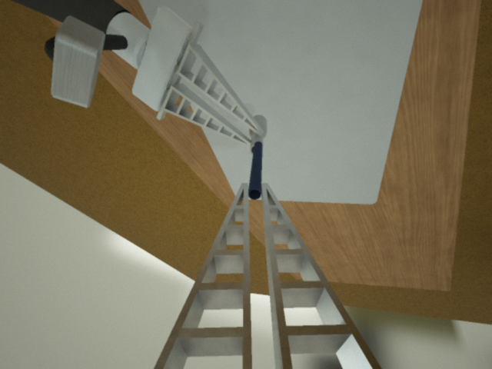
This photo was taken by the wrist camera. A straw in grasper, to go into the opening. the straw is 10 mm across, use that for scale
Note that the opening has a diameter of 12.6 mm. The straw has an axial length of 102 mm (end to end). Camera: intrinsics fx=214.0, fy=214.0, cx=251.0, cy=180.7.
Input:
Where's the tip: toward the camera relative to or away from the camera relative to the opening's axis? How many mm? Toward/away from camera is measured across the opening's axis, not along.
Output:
10.4 mm toward
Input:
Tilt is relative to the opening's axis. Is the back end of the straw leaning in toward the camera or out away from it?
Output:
toward
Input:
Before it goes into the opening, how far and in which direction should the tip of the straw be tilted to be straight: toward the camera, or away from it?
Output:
6° toward the camera
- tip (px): [258, 145]
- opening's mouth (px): [256, 150]
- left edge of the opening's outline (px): [251, 149]
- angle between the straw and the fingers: 8°
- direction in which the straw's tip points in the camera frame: [0.06, -0.50, 0.86]
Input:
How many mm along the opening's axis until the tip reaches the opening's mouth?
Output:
Unclear from this far: roughly 0 to 15 mm. A closer look would settle it.
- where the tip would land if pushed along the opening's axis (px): [258, 142]
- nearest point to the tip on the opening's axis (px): [256, 153]
